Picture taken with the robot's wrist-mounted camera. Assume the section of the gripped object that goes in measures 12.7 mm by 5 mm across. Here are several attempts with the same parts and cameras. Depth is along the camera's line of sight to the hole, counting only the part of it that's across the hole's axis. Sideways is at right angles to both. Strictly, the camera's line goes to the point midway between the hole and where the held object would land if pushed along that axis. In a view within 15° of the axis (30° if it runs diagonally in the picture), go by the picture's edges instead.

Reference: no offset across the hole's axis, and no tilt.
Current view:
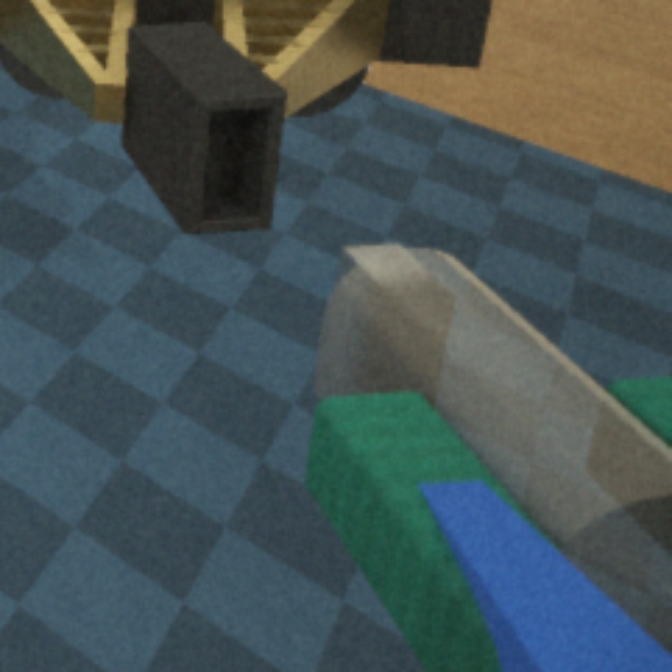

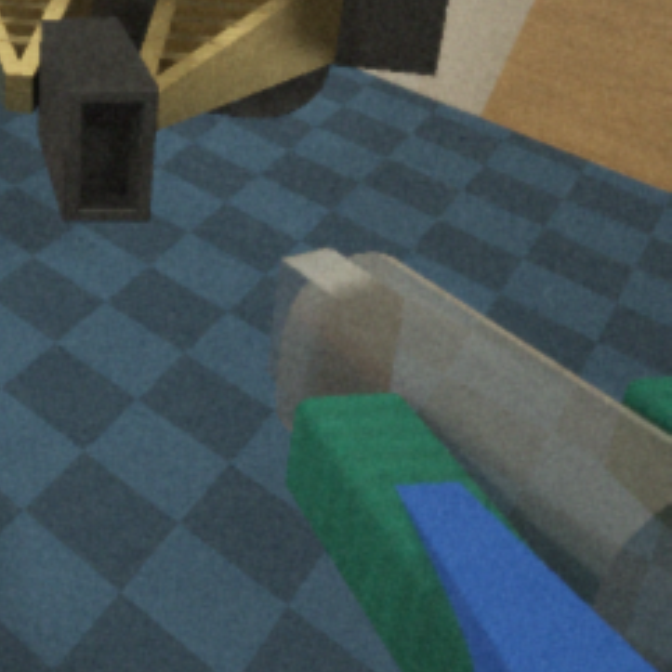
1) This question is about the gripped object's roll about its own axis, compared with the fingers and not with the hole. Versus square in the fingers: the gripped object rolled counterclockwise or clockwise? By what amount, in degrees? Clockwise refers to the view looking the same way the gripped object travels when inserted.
0.1 degrees counterclockwise

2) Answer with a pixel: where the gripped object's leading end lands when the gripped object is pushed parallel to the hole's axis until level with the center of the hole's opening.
(204,158)

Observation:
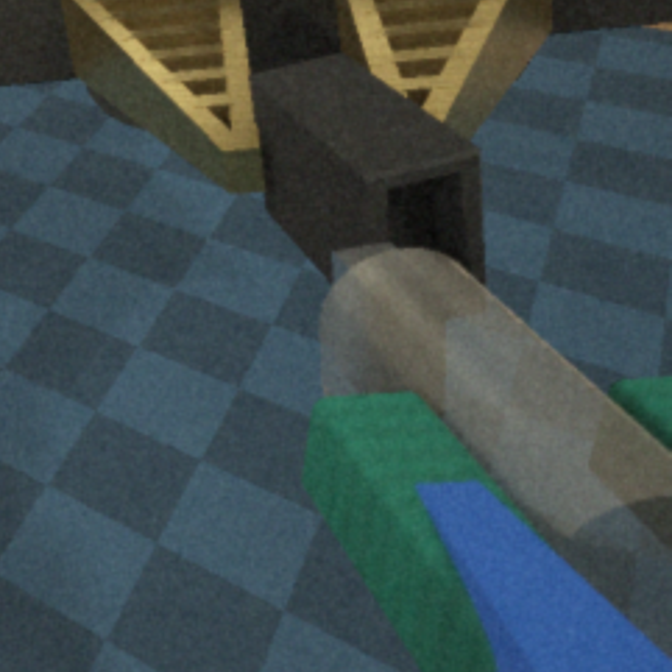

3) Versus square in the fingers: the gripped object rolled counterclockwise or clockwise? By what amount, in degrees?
8.3 degrees counterclockwise

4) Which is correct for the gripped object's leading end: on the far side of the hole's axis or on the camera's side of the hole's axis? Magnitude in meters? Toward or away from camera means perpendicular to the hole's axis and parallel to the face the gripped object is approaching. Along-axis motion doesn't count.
0.0022 m to the camera's side

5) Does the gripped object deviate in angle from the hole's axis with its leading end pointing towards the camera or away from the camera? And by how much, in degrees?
0.0 degrees

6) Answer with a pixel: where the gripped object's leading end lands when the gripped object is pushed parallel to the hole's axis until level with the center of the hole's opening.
(346,286)

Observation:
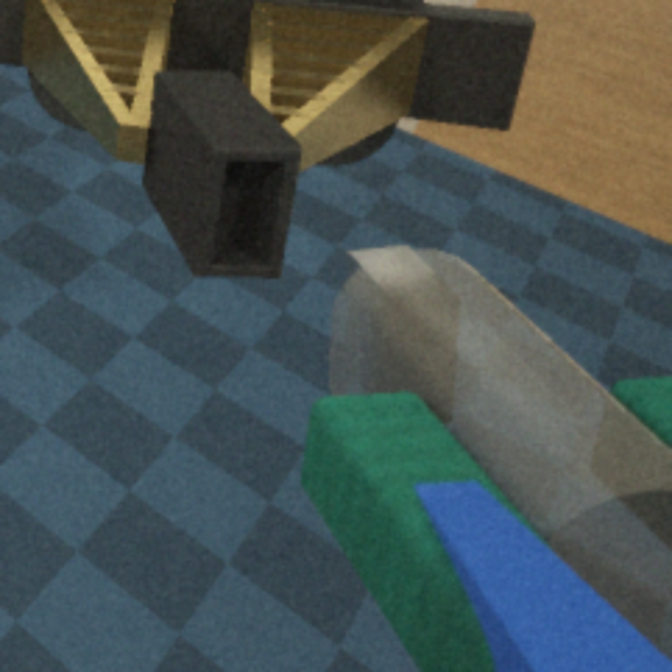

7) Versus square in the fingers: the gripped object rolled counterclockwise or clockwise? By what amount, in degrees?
5.6 degrees counterclockwise

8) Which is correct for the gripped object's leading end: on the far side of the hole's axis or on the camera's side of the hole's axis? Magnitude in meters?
0.0057 m to the camera's side

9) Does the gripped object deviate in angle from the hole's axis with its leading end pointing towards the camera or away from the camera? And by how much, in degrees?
0.3 degrees away

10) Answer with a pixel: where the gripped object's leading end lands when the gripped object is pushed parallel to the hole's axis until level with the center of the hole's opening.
(256,162)

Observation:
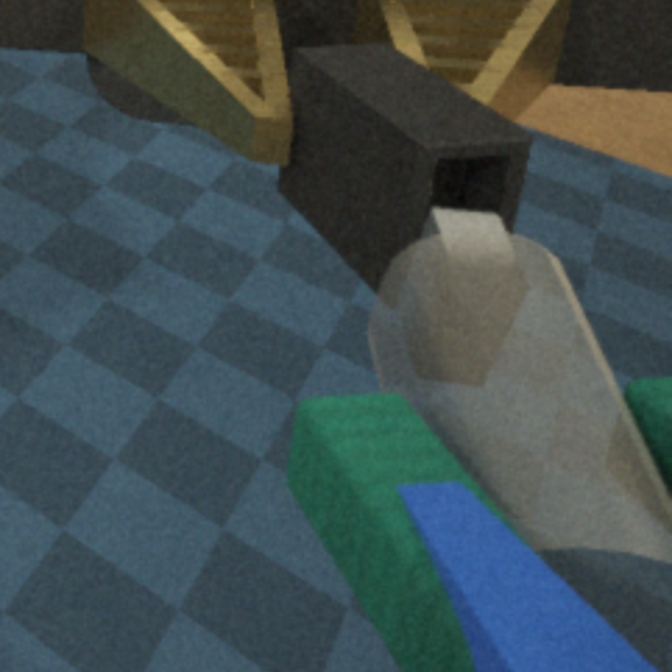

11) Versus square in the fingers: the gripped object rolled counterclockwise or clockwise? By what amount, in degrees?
2.1 degrees counterclockwise

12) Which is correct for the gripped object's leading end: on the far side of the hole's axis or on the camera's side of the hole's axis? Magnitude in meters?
0.0032 m to the camera's side

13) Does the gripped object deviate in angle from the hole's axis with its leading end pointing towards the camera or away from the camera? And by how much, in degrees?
2.3 degrees away

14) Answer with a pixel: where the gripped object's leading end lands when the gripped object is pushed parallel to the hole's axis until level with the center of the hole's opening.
(413,231)

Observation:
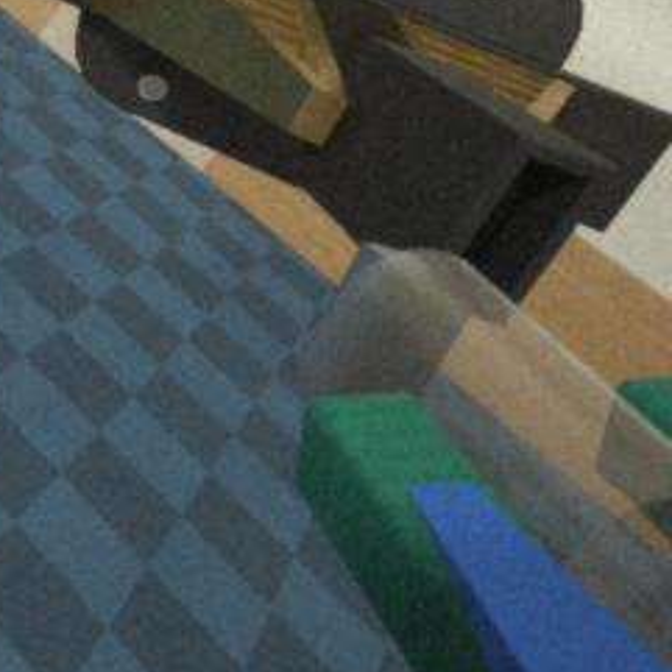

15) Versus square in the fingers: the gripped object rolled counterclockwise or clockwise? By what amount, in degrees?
20.3 degrees clockwise

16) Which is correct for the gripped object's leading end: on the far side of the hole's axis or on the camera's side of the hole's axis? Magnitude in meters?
0.0064 m to the camera's side

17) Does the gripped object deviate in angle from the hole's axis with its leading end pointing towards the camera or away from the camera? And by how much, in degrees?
1.4 degrees away

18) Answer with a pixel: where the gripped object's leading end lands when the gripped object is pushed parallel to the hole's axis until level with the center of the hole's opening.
(349,295)

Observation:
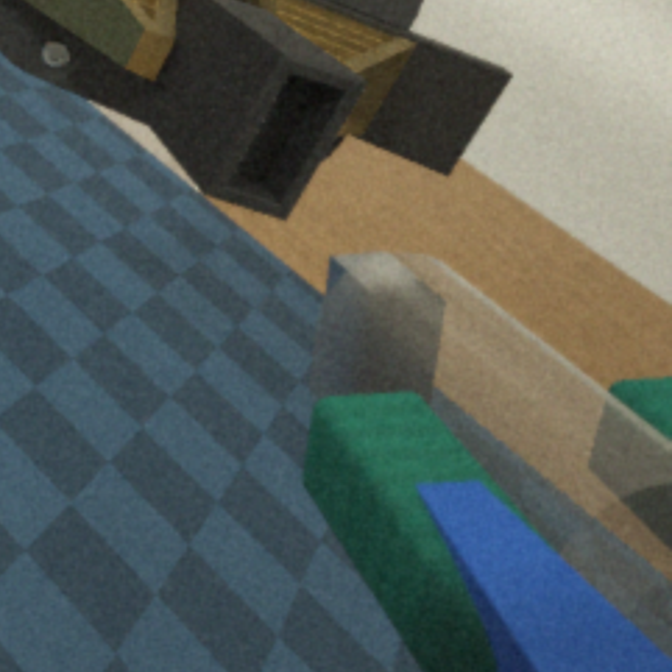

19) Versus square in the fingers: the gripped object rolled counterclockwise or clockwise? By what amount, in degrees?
0.0 degrees

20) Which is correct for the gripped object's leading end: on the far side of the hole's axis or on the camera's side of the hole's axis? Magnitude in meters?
0.0030 m to the far side

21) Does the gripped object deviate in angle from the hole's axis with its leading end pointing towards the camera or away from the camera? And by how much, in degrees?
0.5 degrees away

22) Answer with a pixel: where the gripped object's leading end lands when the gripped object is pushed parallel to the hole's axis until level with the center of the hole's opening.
(249,200)
